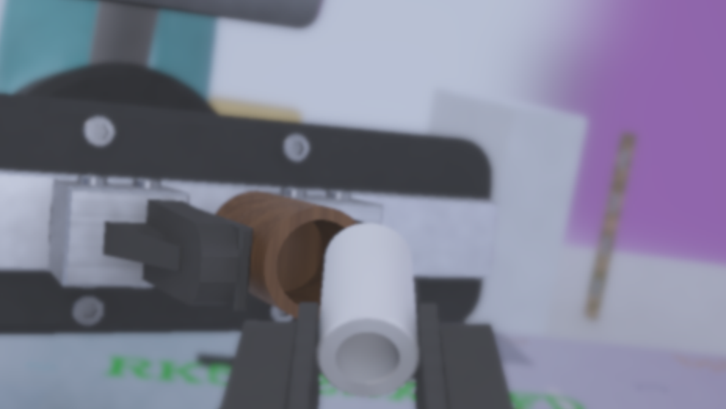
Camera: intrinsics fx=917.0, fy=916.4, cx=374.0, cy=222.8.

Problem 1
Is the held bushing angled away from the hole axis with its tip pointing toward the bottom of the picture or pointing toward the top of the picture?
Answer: Up
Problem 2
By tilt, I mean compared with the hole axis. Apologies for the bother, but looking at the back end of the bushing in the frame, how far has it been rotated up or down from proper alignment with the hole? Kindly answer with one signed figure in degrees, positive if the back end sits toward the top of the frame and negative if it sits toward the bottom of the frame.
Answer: -29.1°
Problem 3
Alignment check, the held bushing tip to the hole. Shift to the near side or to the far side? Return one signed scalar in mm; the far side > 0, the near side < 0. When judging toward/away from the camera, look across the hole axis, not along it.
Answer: 3.0
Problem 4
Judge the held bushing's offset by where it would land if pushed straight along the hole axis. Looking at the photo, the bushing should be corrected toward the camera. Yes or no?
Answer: No
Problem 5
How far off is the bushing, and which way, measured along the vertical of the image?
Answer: 2.1 mm toward the top
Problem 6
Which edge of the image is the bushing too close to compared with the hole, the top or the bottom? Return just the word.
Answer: top
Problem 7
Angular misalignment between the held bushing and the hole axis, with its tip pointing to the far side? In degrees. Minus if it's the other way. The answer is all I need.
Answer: 16.2
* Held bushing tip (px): (368, 261)
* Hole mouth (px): (319, 264)
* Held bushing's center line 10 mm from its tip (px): (368, 317)
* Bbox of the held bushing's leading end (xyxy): [325, 223, 411, 298]
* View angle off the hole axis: 24.6°
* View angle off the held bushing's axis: 30.3°
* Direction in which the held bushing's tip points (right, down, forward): [0.00, -0.47, 0.88]
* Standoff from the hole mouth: 17.4 mm
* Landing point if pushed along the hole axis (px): (303, 239)
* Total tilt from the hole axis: 33.0°
